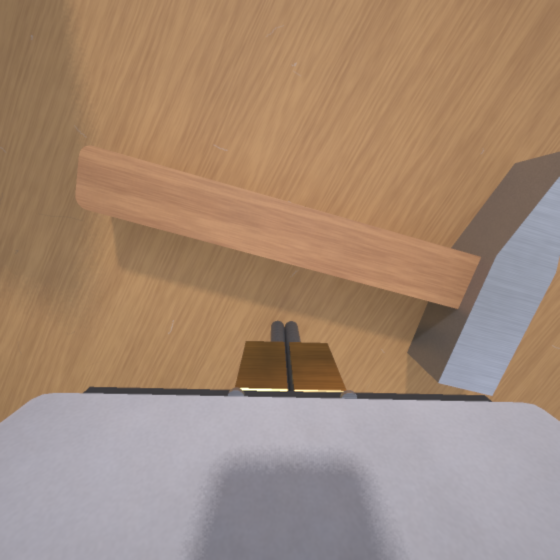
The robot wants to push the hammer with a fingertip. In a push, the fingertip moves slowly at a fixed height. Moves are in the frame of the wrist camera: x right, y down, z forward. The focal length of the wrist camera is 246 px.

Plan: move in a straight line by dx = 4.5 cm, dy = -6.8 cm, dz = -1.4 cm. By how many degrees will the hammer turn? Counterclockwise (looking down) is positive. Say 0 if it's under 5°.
-34

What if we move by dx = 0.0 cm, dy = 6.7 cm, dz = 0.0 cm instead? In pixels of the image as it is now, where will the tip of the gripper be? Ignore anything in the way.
[283, 451]
